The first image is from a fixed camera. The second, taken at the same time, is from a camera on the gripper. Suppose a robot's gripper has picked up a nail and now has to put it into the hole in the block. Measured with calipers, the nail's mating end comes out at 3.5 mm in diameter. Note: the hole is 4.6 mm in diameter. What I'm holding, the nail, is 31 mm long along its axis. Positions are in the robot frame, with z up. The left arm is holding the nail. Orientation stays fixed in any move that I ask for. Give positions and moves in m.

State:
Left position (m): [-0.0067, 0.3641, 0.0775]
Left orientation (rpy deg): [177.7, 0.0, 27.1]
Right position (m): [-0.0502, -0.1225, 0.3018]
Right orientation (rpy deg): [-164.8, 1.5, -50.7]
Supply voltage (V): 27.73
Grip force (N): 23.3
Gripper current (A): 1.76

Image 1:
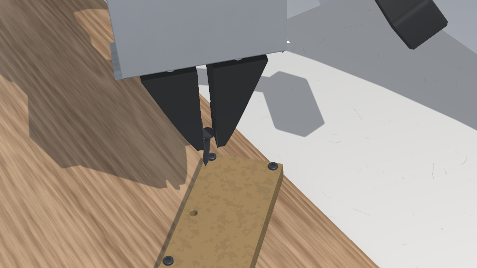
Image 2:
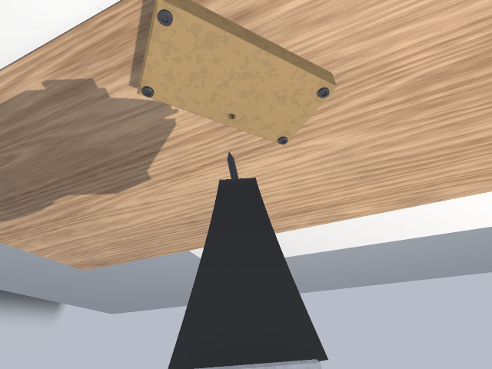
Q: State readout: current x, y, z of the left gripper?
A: [-0.0067, 0.3641, 0.0775]
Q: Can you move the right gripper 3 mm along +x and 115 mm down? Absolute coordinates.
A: [-0.0472, -0.1225, 0.1868]
